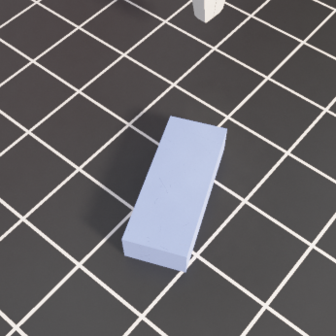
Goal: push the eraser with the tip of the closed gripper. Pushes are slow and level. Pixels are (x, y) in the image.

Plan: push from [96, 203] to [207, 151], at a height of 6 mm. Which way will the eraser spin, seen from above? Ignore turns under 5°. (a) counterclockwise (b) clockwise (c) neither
b

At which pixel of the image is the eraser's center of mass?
[177, 190]
